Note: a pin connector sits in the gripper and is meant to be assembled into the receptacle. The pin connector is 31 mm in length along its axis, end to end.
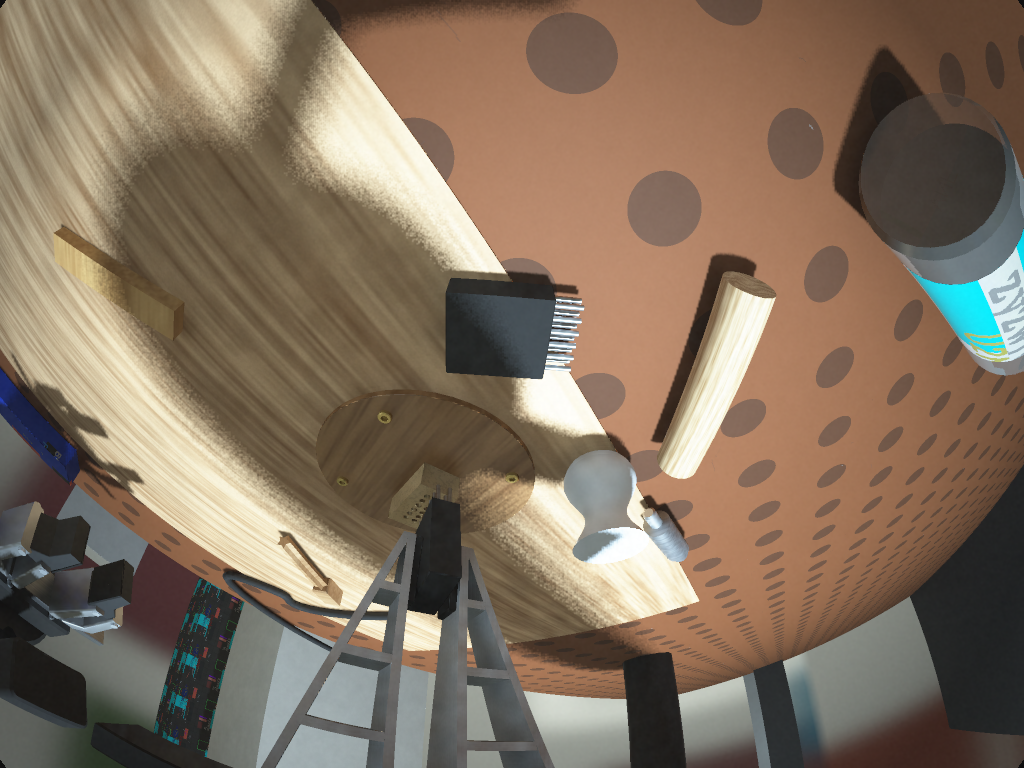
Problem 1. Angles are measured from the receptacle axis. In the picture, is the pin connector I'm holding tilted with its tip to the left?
Yes

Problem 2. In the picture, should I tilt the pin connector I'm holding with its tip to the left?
No

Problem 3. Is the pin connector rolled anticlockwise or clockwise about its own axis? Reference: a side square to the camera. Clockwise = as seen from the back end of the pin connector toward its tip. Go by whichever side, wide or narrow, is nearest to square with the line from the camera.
Clockwise

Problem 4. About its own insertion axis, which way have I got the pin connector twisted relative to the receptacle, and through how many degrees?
Counterclockwise, through 11 degrees.

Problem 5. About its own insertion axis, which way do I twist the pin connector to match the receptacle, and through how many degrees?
Clockwise, through 11 degrees.

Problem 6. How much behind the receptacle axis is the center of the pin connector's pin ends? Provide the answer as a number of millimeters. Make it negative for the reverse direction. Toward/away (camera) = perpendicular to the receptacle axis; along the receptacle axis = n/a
-17.0

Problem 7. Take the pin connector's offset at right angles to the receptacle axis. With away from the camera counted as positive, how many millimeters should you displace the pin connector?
17.0 mm

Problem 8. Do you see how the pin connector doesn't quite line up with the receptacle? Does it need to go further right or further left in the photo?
It needs to go further left.

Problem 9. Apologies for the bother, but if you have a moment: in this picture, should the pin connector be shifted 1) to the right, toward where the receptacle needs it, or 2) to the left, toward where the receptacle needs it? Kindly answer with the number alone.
2

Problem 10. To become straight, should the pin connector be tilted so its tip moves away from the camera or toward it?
It should be tilted so its tip moves toward the camera.

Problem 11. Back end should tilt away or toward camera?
away

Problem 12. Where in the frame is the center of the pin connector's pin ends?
x=434, y=506

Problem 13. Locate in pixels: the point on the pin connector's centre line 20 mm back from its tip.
x=433, y=560

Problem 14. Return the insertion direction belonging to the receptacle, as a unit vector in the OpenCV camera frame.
[0.00, -0.63, 0.78]

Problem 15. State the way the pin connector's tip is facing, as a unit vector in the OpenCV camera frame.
[-0.11, -0.51, 0.86]

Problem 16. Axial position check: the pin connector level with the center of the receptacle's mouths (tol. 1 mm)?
No

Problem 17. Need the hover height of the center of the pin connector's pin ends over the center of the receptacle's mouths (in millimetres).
8.4

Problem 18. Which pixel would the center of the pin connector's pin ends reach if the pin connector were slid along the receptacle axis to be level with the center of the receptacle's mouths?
x=438, y=484

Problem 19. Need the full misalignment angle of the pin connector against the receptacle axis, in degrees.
11
